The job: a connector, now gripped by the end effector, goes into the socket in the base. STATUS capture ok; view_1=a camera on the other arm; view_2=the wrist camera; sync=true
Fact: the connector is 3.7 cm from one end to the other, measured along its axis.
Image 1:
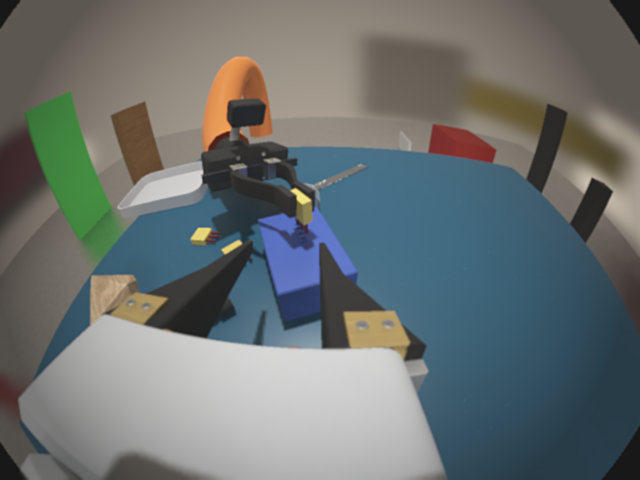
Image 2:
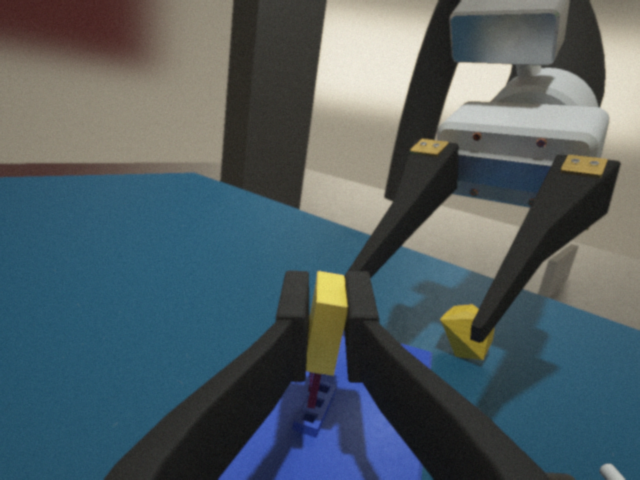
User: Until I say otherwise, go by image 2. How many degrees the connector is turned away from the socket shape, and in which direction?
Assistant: 16° counterclockwise

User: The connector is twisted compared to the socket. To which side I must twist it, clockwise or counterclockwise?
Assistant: Clockwise

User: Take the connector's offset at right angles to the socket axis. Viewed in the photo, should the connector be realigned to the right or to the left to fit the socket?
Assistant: Right

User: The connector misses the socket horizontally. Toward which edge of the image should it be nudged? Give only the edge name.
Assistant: right

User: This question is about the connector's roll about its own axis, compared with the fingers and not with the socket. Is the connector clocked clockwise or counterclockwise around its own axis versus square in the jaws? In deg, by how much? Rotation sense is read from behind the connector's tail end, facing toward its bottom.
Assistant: 0 deg

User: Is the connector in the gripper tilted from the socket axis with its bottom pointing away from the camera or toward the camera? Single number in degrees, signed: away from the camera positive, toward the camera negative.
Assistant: -2

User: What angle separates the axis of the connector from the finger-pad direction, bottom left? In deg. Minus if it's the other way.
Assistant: 10

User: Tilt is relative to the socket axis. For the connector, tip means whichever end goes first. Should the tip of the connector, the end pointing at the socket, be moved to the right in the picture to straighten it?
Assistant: Yes

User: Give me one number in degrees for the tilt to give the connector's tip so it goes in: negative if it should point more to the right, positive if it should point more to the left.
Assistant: -2°

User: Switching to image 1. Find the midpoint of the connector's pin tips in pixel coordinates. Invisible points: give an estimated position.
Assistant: [302, 228]

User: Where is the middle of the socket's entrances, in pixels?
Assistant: [300, 232]

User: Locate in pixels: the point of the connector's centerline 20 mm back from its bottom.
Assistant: [300, 211]

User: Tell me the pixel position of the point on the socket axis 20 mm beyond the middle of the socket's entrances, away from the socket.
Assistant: [298, 215]

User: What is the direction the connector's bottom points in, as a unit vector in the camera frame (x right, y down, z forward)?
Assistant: [0.04, 0.73, 0.68]

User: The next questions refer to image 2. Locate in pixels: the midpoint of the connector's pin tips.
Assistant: [311, 390]

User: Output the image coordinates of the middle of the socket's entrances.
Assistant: [316, 401]

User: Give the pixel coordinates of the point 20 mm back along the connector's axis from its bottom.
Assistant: [322, 336]

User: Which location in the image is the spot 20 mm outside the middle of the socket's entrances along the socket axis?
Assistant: [325, 349]

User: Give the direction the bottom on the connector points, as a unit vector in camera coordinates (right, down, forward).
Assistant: [-0.17, 0.95, 0.27]

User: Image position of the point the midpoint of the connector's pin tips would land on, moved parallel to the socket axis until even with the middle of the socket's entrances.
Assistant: [310, 400]

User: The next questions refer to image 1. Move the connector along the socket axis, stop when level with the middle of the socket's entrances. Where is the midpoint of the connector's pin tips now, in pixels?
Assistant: [302, 231]

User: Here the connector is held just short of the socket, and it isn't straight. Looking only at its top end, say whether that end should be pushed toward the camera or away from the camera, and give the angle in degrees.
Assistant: Away from the camera, 2°

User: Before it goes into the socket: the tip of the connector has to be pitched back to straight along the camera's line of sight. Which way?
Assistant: Toward the lens
